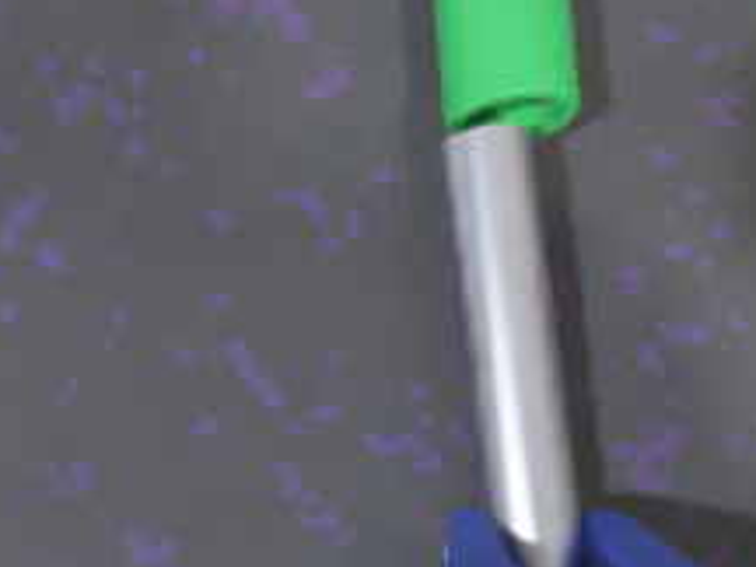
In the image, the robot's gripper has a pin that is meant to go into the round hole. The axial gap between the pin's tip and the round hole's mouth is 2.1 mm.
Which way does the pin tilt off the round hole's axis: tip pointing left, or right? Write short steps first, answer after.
Tip at (481, 143)
30 mm back along its center line: (514, 408)
If it were straight, that would be at (503, 407)
The difference has a component of 11.4 px right
At about 9.6 px/mm, that's 11.4 / 9.6 = 1.2 mm
Its back end leans asin(1.2 / 30) = 2° that way, so its tip points left
Answer: Left
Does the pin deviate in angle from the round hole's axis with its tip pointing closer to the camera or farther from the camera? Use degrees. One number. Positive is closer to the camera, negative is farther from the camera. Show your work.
If it were straight, the pin would be seen about 68° from end-on
It's seen about 71° from end-on
Its back end leans 71 - 68 = 3° farther from the camera, so its tip points closer to the camera
Answer: 3
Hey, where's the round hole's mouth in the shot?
(511, 121)
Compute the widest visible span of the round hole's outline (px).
106
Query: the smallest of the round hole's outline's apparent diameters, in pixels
40
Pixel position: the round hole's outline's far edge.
(512, 140)
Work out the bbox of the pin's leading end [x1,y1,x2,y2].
[432, 124, 531, 162]
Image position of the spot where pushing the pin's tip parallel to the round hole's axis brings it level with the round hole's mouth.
(479, 126)
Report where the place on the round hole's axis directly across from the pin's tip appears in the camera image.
(512, 139)
